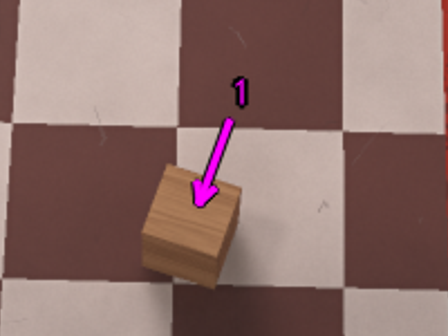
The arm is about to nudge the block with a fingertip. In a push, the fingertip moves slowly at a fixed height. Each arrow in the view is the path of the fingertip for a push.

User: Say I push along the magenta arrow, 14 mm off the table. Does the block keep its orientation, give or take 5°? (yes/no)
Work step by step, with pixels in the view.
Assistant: The push goes from (229, 121) to (199, 202).
In the view, it goes mostly down.
The center of mass is at (191, 227).
The push's line passes through the center of mass.
Pushing down, through the center of mass, slides it with almost no turn.
Answer: yes
